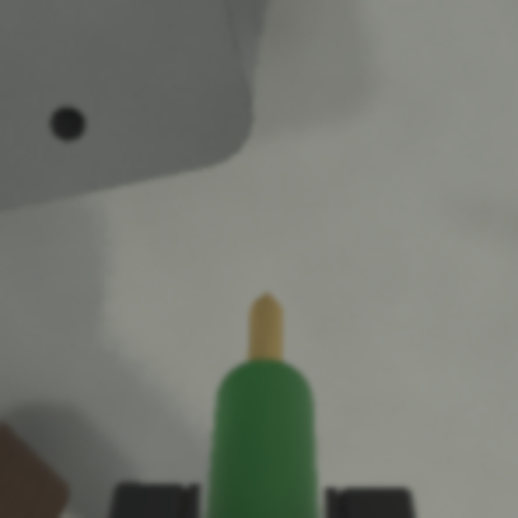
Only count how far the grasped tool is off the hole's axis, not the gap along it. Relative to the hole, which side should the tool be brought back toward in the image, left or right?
Left

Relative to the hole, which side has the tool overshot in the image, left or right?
Right

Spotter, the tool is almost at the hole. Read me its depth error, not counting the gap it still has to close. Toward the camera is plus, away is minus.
-12.7 mm

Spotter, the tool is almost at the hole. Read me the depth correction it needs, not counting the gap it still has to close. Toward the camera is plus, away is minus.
+12.7 mm

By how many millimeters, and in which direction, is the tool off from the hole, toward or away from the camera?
12.7 mm away from the camera
